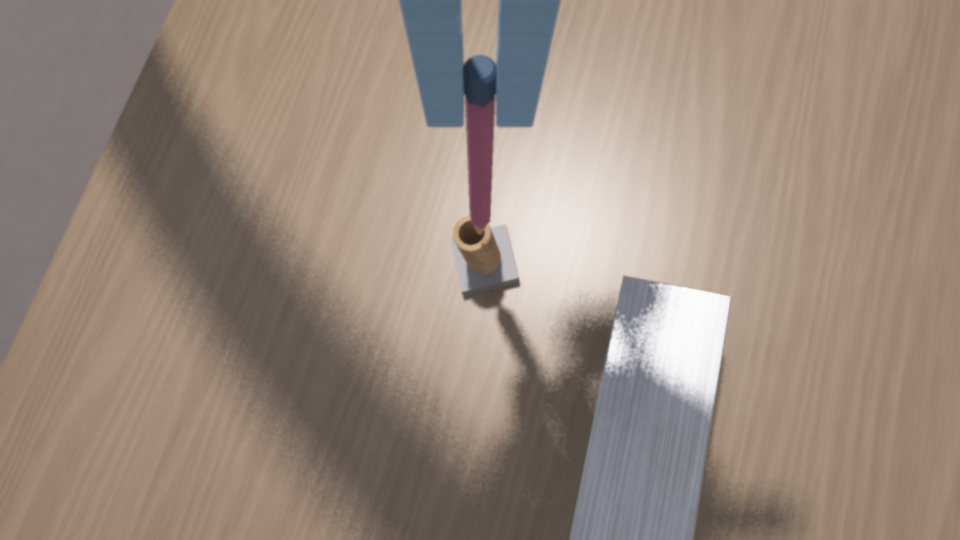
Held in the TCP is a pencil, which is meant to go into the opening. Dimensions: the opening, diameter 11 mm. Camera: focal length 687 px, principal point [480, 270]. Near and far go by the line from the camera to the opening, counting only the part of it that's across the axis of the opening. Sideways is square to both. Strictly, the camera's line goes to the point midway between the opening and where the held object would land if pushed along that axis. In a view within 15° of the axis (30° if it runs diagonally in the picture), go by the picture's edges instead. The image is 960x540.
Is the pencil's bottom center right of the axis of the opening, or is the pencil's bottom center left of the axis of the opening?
right

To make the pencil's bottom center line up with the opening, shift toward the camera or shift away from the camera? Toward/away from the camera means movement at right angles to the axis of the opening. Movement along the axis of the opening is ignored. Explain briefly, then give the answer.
Bottom at [479, 235], opening at [471, 232]
Gap along the axis ≈ 5.0 mm
Pushed straight in, it lands at [481, 239]
Its miss has a component of 10.8 px toward the camera
Scale that way ≈ 2.28 px/mm
Offset = 10.8 / 2.28 = 4.7 mm
Answer: away

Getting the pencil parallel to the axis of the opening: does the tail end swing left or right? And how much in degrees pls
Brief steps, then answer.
Bottom at [479, 235]
50 mm back along its center line: [479, 181]
If it were straight, that would be at [456, 182]
The difference has a component of 22.2 px right
At about 3.05 px/mm, that's 22.2 / 3.05 = 7.3 mm
Its tail end leans asin(7.3 / 50) = 8° that way, so its bottom points left
Answer: left, 8°
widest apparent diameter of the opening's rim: 27 px
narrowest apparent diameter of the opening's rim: 25 px
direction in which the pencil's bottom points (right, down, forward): [0.00, 0.31, 0.95]
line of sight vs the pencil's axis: 21°
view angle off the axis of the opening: 23°
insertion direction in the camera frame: [0.16, 0.30, 0.94]
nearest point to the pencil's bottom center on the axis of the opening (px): [469, 228]
